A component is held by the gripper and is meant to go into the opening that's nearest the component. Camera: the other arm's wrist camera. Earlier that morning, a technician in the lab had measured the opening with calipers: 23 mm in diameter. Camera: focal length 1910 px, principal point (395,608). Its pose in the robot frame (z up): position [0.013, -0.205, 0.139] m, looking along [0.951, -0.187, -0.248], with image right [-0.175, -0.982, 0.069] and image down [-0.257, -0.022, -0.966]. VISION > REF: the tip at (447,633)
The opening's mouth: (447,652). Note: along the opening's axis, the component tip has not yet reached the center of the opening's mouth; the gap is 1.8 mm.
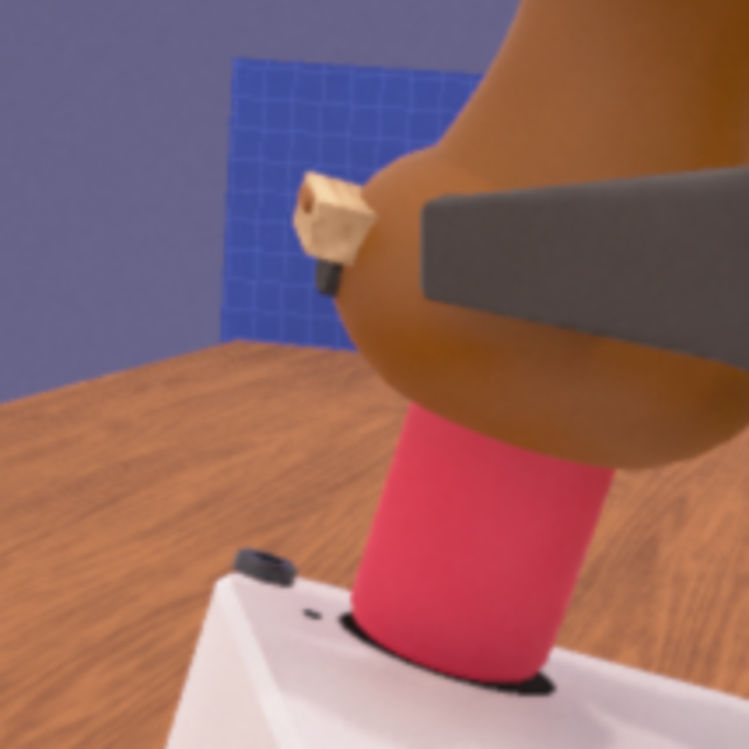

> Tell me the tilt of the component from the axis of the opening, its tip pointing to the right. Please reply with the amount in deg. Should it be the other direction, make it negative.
0
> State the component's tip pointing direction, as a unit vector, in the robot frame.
[0.16, 0.19, -0.97]
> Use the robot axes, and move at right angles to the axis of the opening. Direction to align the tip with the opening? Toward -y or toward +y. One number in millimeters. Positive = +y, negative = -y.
-0.5
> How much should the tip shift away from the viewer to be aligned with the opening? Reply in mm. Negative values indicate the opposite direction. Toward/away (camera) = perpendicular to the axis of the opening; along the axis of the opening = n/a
-0.1
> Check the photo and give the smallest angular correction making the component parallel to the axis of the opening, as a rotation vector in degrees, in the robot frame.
[3, 9, 2]
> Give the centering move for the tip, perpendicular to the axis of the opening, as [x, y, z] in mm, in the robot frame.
[-0.2, -0.5, -0.1]
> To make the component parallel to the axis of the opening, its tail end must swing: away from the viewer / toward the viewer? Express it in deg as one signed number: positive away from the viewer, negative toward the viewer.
10
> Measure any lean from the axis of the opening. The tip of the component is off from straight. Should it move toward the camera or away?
toward
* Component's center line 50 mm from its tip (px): (610,143)
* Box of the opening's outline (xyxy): [337, 611, 555, 696]
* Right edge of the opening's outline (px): (556,689)
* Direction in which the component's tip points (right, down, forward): [-0.29, 0.89, 0.36]
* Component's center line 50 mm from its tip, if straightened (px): (611,142)
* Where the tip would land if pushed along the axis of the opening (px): (441,650)
